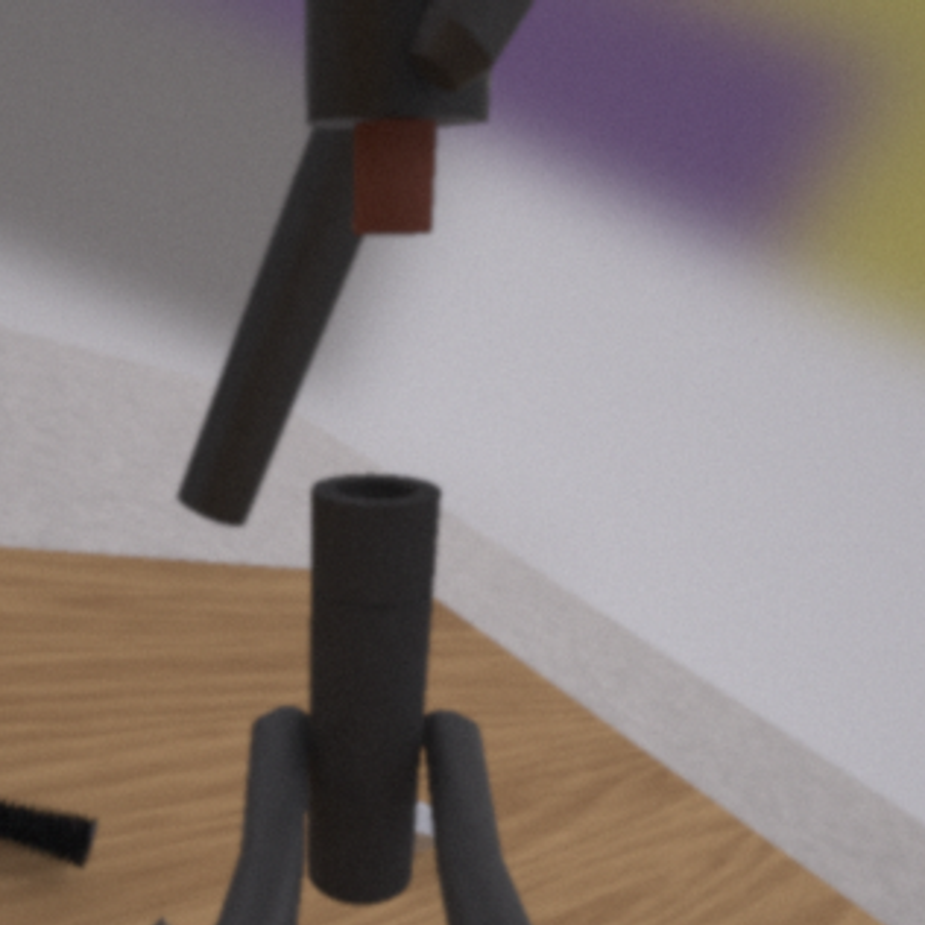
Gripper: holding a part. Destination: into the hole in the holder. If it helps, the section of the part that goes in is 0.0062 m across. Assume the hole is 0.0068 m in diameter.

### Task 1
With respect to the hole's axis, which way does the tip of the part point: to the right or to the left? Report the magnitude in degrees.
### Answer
1° right

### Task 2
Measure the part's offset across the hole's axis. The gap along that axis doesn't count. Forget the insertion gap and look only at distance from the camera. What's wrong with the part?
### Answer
Too far from the camera.

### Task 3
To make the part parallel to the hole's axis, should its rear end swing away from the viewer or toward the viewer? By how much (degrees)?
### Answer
1° away

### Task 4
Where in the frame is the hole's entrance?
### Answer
(376, 488)

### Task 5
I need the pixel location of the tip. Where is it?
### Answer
(392, 234)

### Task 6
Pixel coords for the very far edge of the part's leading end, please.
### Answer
(392, 233)

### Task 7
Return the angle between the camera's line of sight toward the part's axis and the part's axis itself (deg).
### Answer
88

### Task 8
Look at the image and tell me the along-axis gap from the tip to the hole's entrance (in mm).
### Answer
19.2

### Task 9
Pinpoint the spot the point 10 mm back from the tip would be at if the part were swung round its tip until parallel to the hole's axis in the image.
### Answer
(399, 80)

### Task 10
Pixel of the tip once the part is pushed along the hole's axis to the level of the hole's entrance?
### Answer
(381, 480)
